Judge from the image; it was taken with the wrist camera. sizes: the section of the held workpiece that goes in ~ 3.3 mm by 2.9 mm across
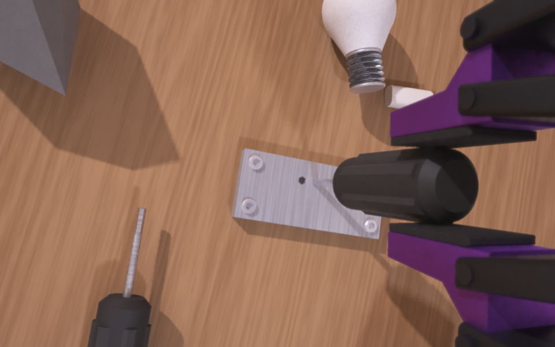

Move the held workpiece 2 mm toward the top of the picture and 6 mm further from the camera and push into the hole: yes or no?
No. That move goes the wrong way. Tilt the held workpiece's back end 5° toward the top of the picture, pivoting on its tip. Roll it 9° clockwise, as seen from its back end. Move the held workpiece 2 mm toward the top of the picture and 6 mm nearer to the camera. Then push it straight in.
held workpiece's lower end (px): (315, 182)
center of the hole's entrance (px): (302, 180)
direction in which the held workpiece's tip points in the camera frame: [-0.32, 0.01, 0.95]
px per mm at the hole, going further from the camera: 2.1
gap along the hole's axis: 0 mm
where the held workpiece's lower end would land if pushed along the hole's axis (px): (315, 182)
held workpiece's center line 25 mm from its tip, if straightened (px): (338, 178)
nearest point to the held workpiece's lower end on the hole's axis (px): (302, 180)
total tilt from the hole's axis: 5°
